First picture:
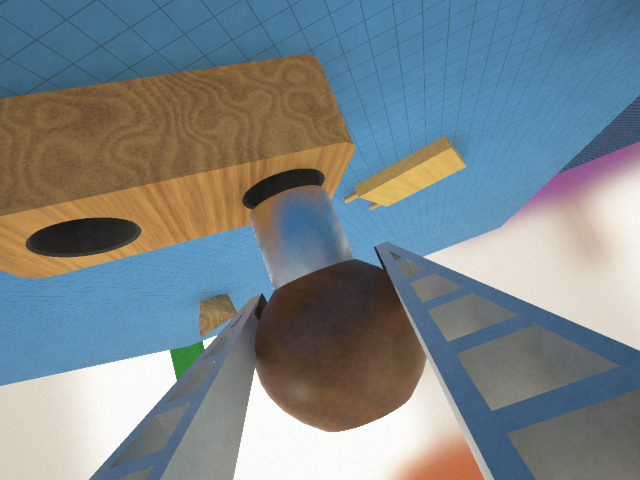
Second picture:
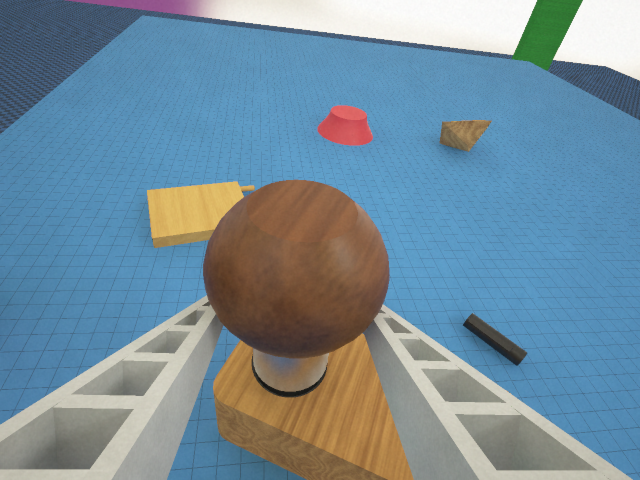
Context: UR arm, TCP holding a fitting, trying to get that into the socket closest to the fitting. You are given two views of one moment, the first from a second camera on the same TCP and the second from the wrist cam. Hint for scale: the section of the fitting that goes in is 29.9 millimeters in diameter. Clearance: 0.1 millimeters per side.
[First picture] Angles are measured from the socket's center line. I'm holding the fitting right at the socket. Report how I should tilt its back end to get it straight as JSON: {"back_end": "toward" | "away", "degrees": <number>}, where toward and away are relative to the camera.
{"back_end": "toward", "degrees": 2}
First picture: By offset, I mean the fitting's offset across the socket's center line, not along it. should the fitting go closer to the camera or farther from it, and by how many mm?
farther from the camera, 3.2 mm
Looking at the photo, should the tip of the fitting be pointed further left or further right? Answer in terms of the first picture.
It should be pointed further right.
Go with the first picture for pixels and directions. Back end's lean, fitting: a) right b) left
a
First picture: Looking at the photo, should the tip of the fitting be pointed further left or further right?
It should be pointed further right.
